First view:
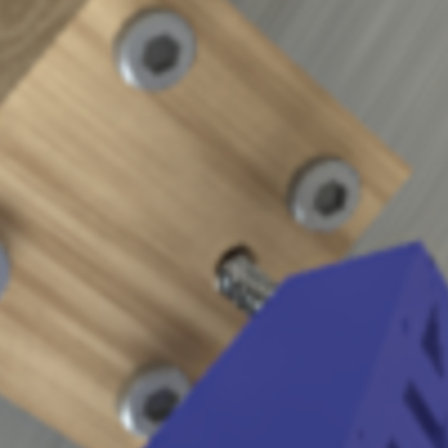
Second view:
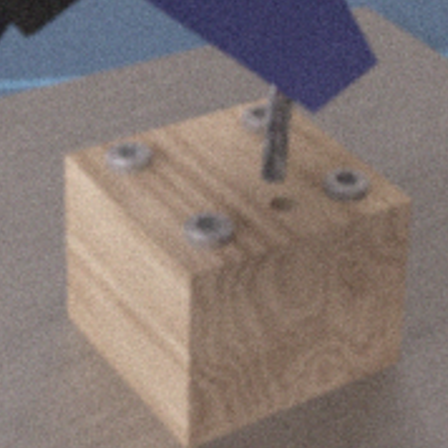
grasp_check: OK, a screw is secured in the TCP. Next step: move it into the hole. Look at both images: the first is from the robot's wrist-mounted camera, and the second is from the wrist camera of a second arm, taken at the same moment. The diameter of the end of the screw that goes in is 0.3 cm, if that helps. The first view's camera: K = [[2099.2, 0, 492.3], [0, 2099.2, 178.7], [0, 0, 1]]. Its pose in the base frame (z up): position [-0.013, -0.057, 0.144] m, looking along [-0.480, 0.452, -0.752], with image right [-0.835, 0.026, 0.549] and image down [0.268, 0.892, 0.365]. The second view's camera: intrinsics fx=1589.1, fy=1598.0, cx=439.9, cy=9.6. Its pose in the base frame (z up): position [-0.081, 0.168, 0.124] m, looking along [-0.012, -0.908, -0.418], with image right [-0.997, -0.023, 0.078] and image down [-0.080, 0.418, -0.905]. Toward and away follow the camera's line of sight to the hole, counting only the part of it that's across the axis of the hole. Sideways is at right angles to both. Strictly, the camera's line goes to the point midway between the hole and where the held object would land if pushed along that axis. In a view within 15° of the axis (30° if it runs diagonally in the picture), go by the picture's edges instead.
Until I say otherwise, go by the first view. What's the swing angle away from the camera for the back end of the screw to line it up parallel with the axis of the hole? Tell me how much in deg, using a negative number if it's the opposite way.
-4
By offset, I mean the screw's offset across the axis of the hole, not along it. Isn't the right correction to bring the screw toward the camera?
No
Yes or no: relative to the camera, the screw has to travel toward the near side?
No
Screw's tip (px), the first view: (234, 276)
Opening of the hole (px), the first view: (237, 267)
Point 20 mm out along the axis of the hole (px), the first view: (384, 394)
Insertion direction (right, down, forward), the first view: [-0.55, -0.36, 0.75]
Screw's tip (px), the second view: (272, 177)
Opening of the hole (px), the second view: (284, 204)
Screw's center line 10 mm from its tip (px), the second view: (279, 101)
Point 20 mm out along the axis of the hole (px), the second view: (290, 45)
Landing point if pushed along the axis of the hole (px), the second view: (271, 198)
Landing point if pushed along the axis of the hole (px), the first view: (216, 260)
